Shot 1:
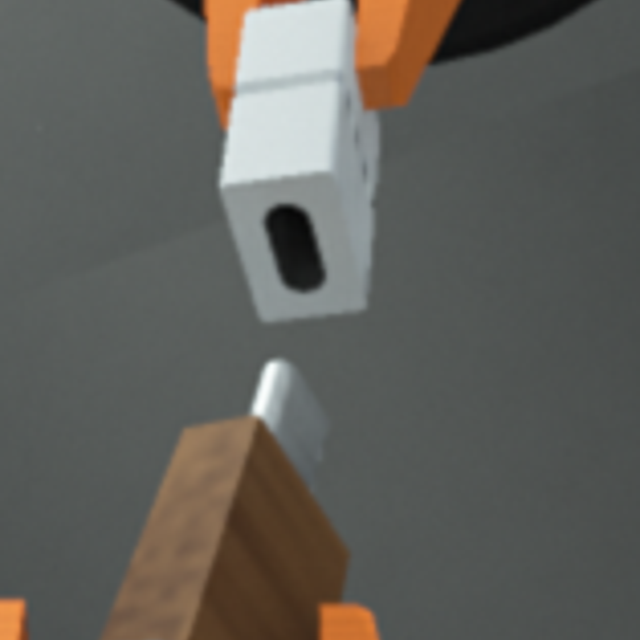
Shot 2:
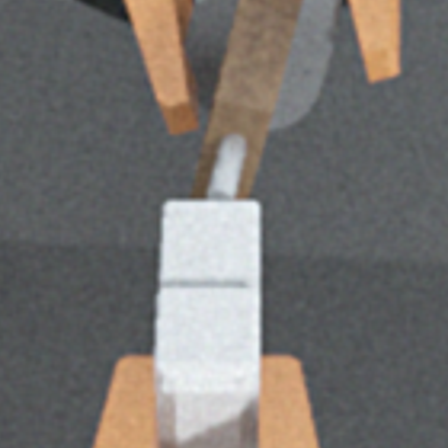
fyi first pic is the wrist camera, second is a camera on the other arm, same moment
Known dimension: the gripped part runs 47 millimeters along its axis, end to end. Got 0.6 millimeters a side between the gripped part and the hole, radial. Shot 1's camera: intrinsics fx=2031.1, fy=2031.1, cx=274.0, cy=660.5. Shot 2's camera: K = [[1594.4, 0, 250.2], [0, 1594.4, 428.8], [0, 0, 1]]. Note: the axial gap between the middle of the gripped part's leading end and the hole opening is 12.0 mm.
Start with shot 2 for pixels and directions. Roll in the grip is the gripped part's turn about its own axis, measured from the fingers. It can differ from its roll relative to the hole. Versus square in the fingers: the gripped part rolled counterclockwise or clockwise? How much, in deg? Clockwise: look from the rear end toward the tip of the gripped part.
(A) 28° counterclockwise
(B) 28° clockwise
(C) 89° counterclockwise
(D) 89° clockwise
A
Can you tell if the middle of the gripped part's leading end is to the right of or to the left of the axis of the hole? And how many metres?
0.0001 m right
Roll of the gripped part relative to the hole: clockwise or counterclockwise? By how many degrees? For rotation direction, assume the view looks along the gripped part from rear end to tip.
13° counterclockwise
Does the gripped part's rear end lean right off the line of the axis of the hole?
yes
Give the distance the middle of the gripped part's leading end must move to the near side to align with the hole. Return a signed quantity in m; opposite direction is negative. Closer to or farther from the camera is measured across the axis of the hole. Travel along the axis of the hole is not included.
0.0042
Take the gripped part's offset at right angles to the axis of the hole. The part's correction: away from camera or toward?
Toward the camera.
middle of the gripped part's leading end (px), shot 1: (296, 396)
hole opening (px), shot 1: (295, 249)
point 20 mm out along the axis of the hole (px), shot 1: (275, 433)
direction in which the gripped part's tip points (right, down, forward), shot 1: [0.21, -0.79, 0.58]
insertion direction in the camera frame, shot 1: [0.08, -0.79, 0.61]
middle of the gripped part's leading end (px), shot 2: (214, 219)
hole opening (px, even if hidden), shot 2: (212, 260)
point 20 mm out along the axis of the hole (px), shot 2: (216, 140)
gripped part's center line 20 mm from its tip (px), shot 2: (241, 111)
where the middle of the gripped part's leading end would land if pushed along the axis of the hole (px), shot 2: (213, 293)
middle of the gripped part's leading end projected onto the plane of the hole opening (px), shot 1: (307, 289)
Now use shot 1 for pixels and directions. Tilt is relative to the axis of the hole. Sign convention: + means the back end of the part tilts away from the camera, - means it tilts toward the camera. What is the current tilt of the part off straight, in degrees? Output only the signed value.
+2
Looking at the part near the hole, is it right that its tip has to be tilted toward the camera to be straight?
No
